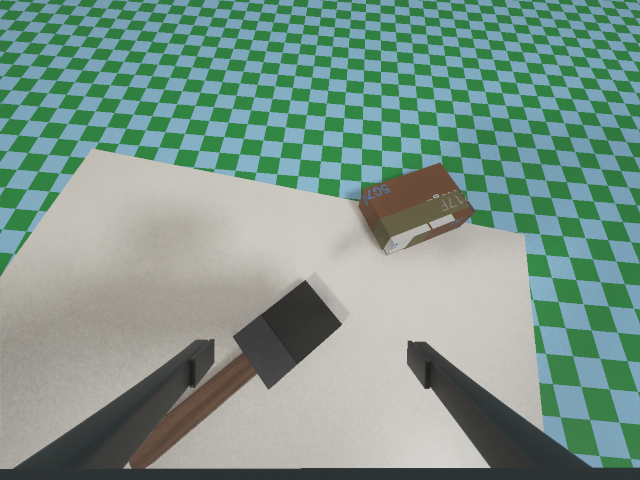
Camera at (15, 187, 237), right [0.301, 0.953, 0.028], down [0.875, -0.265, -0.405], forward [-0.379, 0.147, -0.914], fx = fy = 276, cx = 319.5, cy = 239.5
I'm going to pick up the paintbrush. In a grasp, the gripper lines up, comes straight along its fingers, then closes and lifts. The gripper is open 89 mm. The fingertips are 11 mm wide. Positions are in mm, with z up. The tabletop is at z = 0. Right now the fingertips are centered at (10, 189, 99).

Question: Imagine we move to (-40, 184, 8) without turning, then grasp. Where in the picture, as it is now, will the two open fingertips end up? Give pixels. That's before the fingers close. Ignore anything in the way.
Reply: (235, 293) and (342, 295)

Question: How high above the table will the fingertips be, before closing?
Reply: 8 mm

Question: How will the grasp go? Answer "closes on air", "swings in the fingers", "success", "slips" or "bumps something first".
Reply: slips

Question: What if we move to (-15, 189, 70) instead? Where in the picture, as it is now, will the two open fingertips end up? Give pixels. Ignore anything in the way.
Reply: (224, 309) and (373, 311)

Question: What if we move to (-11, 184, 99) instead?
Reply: (198, 307) and (380, 309)
